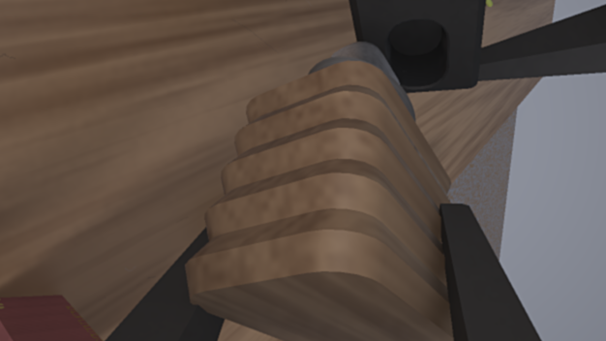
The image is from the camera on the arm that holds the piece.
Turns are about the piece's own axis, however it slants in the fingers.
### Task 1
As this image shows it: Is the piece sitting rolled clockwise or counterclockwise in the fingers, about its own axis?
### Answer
Counterclockwise
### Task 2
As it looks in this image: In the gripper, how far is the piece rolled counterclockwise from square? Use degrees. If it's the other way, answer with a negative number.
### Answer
25
